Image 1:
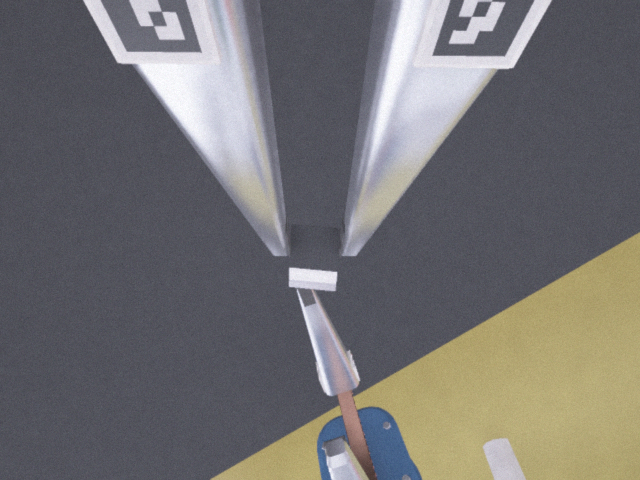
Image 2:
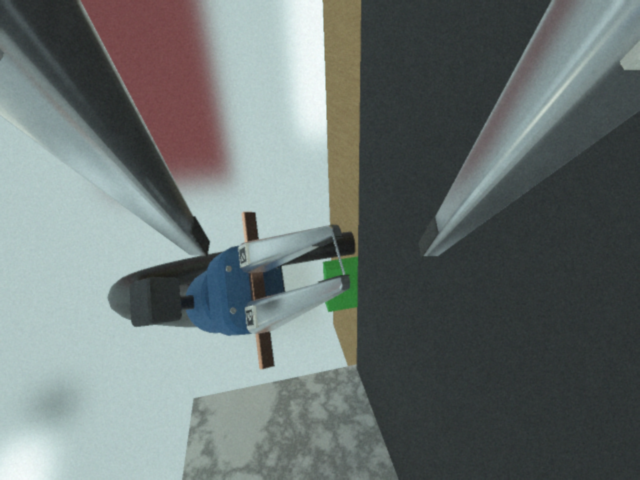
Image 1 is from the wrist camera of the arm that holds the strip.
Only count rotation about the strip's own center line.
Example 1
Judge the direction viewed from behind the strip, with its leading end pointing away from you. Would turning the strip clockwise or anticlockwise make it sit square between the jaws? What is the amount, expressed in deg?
Anticlockwise, 6 degrees
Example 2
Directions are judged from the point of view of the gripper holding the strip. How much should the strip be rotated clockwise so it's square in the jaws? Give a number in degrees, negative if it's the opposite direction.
-6
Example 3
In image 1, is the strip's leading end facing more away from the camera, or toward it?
Away
